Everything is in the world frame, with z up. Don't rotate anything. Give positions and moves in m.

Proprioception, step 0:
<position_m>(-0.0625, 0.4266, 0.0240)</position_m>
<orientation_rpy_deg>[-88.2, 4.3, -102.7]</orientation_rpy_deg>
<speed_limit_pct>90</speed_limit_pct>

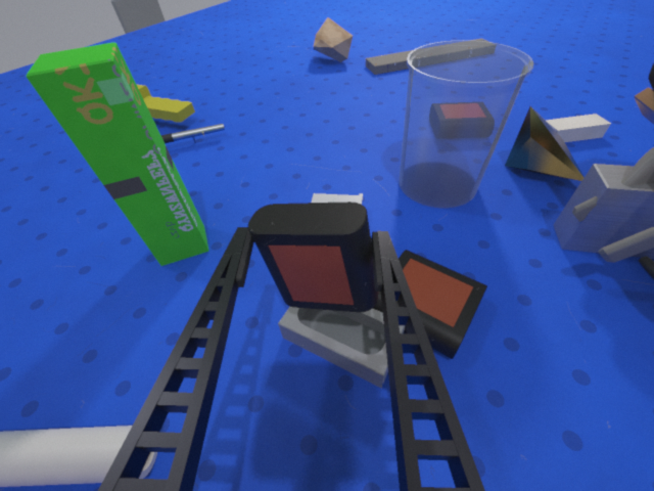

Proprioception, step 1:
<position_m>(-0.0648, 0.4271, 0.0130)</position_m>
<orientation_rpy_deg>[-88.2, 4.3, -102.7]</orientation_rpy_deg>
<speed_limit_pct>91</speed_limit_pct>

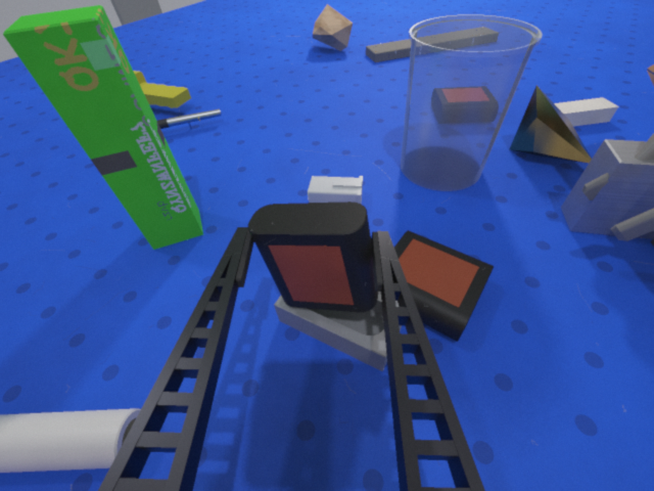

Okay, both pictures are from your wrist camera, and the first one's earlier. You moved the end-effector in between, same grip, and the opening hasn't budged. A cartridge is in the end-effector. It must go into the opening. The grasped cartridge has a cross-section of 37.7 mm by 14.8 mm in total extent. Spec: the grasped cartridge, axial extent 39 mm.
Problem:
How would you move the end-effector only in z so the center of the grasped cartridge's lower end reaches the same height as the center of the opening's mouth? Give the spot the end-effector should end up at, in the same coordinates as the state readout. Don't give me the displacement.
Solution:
(-0.0648, 0.4271, 0.0097)
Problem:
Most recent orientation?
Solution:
[-88.2, 4.3, -102.7]
